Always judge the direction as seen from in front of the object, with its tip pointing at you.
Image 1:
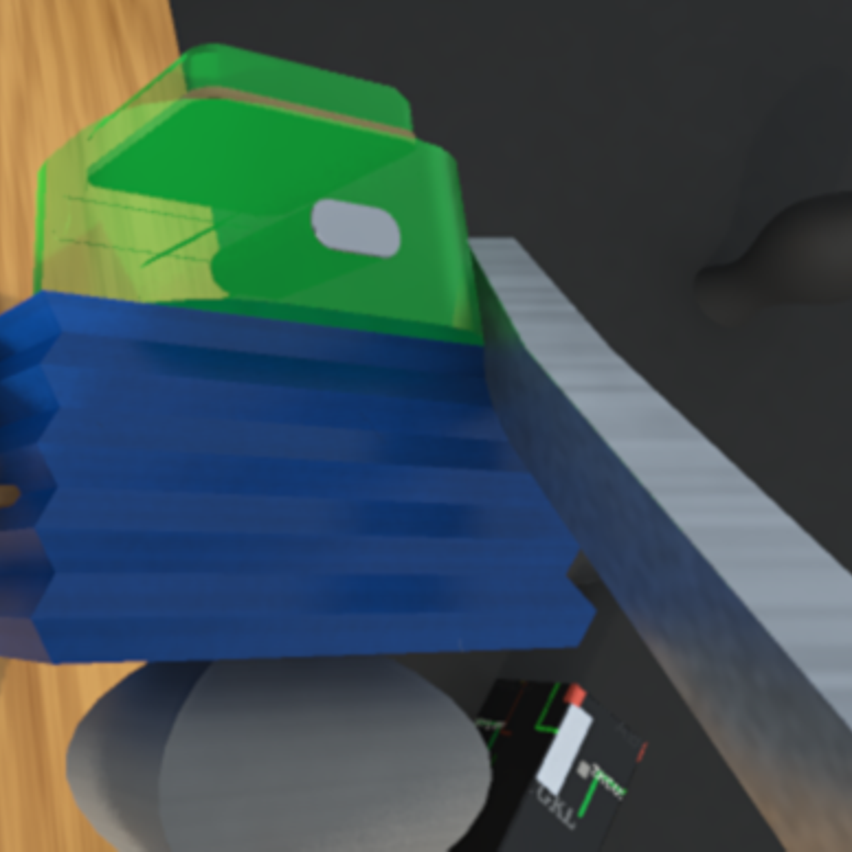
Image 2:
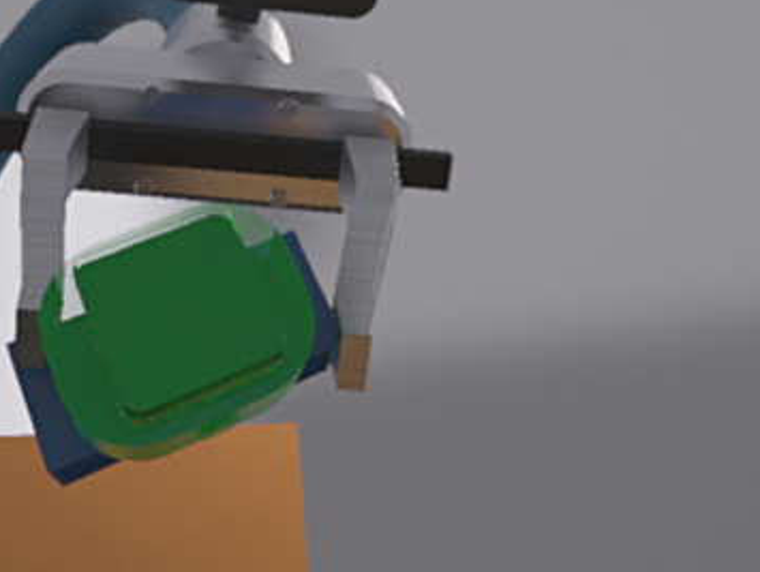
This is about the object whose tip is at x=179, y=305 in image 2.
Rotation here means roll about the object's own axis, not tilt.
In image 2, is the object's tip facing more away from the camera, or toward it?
Toward
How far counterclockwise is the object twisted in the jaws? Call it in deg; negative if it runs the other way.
+27
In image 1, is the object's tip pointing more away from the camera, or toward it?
Away
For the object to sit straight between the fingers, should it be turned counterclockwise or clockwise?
Clockwise
